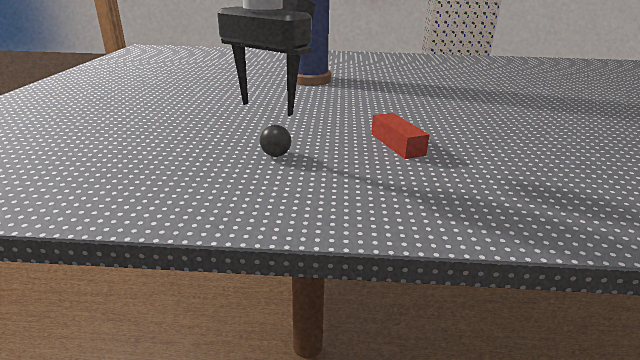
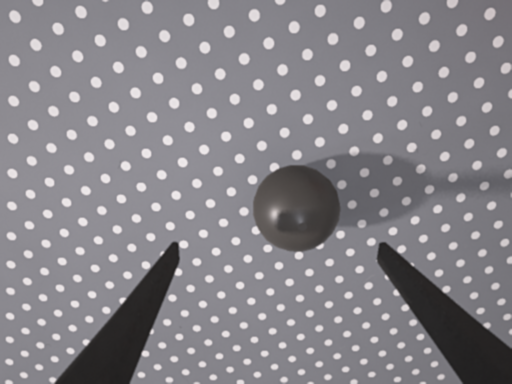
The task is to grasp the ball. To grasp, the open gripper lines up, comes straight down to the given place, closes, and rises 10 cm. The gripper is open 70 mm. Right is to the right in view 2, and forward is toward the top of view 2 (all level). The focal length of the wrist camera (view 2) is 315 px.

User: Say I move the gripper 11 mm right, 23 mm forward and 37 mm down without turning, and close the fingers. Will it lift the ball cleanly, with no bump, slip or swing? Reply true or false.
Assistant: false

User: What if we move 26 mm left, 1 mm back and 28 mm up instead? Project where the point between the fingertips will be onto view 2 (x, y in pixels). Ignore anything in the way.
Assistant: [192, 308]

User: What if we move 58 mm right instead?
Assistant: [442, 250]

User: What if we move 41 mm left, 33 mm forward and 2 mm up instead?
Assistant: [149, 161]

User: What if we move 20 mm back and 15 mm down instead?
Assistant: [274, 276]

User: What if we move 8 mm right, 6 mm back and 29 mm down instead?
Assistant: [291, 231]

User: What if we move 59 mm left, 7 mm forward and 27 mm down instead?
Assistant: [134, 205]

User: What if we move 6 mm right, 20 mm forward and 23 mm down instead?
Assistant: [291, 178]
